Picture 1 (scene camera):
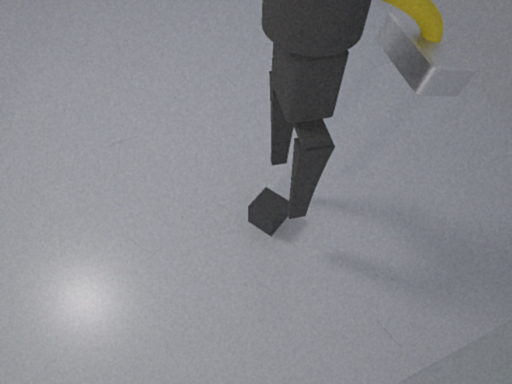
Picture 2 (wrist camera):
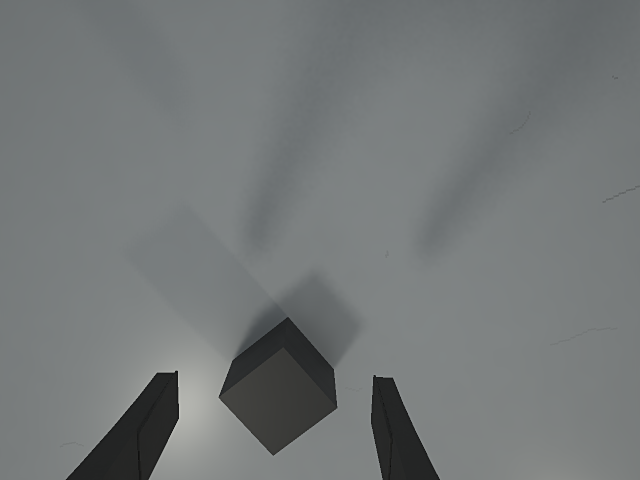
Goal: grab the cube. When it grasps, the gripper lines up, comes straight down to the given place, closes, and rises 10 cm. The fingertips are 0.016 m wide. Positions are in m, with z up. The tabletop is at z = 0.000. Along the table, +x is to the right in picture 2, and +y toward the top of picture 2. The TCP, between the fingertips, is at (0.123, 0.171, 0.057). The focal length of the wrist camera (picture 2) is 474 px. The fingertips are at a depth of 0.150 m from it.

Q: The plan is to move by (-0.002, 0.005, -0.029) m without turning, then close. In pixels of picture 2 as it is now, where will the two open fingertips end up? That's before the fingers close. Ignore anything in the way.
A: (195, 342) and (358, 346)

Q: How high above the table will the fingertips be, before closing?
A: 0.028 m

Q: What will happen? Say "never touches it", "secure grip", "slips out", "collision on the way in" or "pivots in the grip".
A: slips out
